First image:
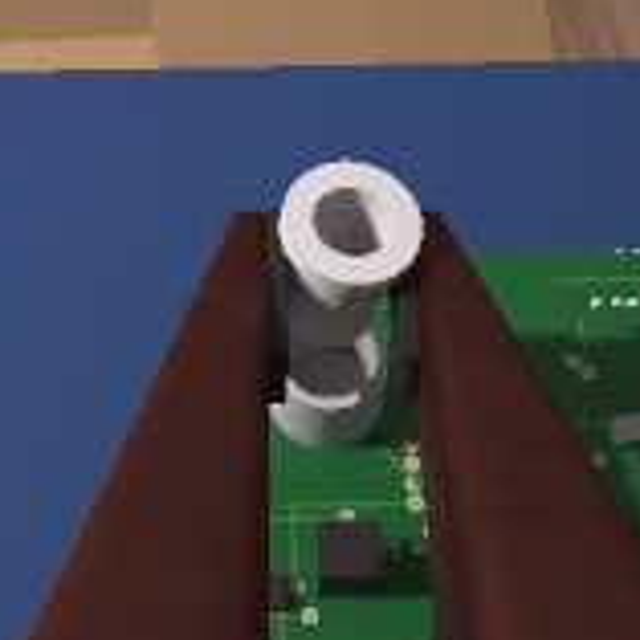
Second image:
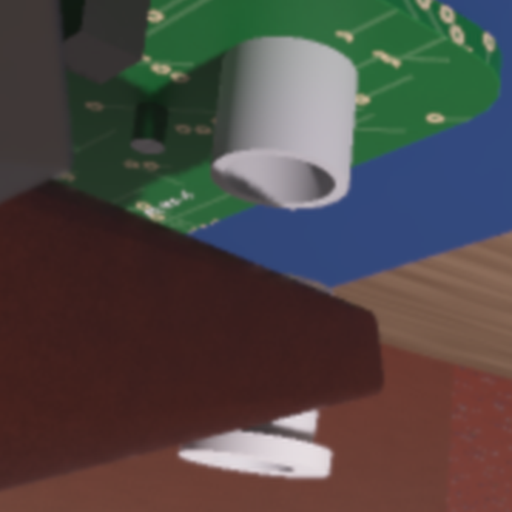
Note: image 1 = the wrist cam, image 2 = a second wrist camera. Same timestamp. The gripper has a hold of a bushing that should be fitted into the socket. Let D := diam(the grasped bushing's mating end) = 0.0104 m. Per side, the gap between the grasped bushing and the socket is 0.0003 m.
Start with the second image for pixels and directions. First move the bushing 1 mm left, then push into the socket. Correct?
Not yet. Tilt the bushing's back end 3 degrees right and 6 degrees towards the camera, pivoting on its tip. Then make that move, and slide it straight in.
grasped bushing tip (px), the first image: (326, 303)
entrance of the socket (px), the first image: (329, 353)
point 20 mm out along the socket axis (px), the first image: (337, 270)
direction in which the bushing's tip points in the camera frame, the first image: [-0.11, 0.54, 0.83]
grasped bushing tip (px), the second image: (279, 286)
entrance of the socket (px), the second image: (279, 180)
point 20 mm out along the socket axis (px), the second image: (260, 375)
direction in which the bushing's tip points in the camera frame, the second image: [0.12, -0.97, 0.19]
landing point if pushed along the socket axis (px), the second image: (289, 180)
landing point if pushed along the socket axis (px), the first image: (322, 347)
